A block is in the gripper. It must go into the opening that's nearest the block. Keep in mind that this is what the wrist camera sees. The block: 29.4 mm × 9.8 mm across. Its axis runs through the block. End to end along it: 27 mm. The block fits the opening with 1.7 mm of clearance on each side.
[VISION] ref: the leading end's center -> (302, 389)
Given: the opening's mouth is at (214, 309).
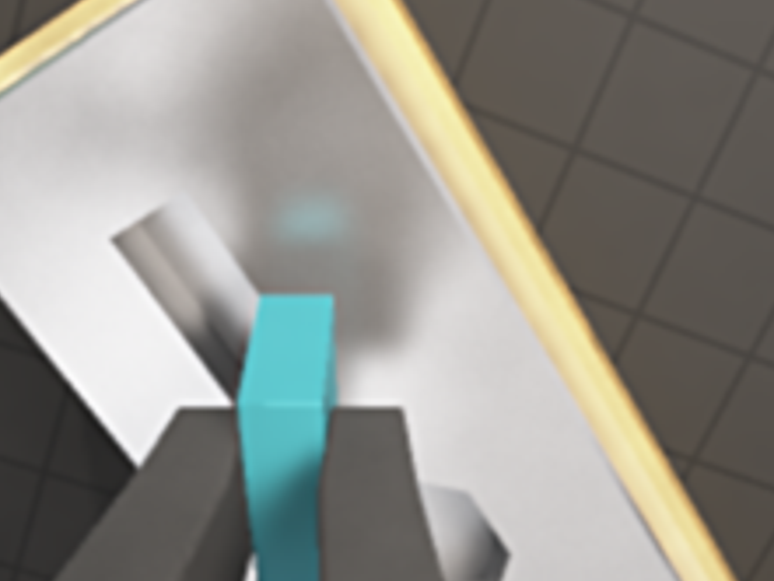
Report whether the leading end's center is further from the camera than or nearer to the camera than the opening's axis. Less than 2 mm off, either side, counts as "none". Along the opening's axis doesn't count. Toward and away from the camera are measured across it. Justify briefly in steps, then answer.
Leading end at (302, 389), opening at (214, 309)
Gap along the axis ≈ 11.3 mm
Pushed straight in, it lands at (306, 358)
Its miss has a component of 24.5 px further from the camera
Scale that way ≈ 6.34 px/mm
Offset = 24.5 / 6.34 = 3.9 mm
Answer: Further

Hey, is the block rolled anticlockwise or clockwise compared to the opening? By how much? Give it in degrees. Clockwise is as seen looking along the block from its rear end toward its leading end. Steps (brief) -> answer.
Across its leading end, its midline runs from (267, 389) to (337, 388)
Matched to the opening, that would run from (273, 404) to (331, 373)
So it's rolled about 31° clockwise
Answer: 31° clockwise

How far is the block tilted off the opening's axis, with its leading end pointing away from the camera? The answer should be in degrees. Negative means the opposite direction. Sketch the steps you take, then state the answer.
If it were straight, the block would be seen about 24° from end-on
It's seen about 32° from end-on
Its rear end leans 32 - 24 = 8° further from the camera, so its leading end points nearer to the camera
Answer: -8

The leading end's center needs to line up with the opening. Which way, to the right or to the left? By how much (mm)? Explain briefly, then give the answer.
Leading end at (302, 389), opening at (214, 309)
Gap along the axis ≈ 11.3 mm
Pushed straight in, it lands at (306, 358)
Its miss has a component of 101.0 px to the right
Scale that way ≈ 6.91 px/mm
Offset = 101.0 / 6.91 = 14.6 mm
Answer: 14.6 mm left

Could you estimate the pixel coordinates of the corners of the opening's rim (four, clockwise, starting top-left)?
(108, 238), (184, 190), (315, 376), (242, 418)

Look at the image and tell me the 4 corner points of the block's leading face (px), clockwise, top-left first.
(259, 295), (332, 294), (341, 474), (274, 475)

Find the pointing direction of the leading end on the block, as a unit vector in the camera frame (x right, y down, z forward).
[-0.02, -0.59, 0.81]

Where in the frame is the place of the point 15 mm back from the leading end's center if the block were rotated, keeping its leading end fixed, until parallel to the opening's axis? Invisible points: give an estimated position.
(295, 435)
